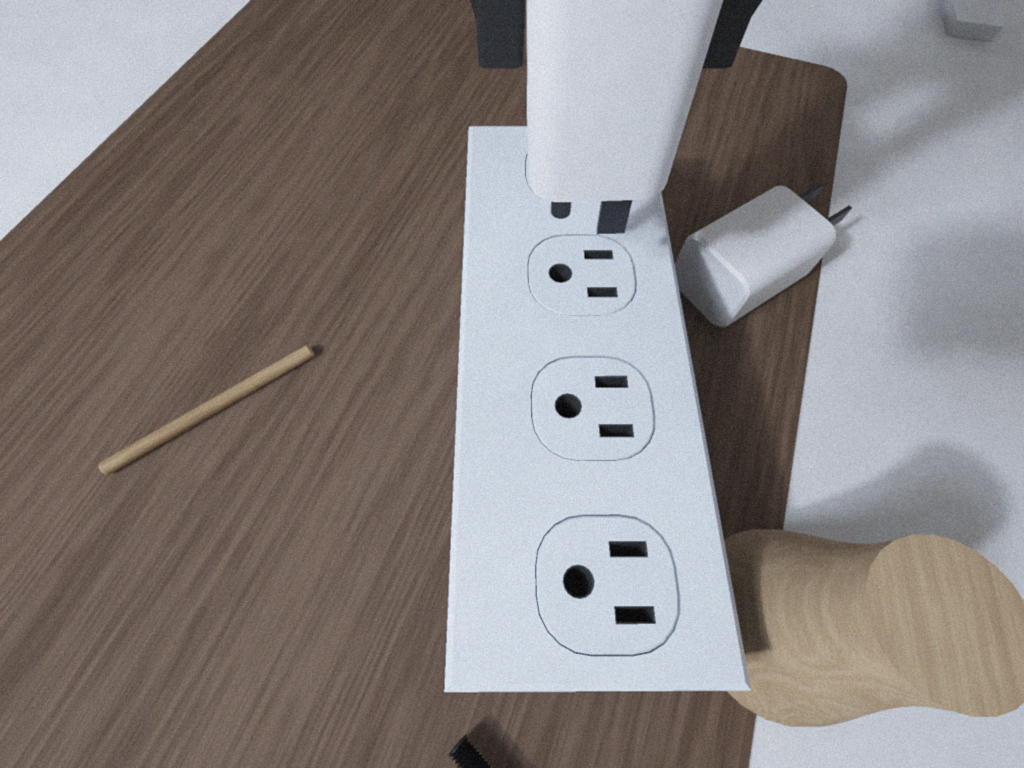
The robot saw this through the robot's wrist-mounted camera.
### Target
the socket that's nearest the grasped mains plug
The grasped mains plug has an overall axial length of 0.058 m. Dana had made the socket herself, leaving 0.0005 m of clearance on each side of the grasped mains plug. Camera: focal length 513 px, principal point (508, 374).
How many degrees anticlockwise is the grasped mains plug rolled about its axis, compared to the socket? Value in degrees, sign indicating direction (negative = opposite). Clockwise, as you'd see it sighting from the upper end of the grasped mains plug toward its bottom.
0
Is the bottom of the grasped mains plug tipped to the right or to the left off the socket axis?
Right
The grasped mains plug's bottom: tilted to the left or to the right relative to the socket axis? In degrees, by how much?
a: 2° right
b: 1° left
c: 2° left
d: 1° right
a
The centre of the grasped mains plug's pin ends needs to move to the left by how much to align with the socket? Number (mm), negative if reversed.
-2
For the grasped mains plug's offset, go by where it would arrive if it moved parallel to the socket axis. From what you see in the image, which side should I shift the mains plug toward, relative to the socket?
The right
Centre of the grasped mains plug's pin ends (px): (585, 212)
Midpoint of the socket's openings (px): (581, 272)
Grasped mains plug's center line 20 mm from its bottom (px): (595, 139)
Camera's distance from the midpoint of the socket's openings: 14.5 cm
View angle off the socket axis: 38°
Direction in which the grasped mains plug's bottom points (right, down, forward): [0.04, 0.43, 0.90]
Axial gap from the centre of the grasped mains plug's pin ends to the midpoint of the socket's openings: 23 mm
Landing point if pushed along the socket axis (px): (574, 272)
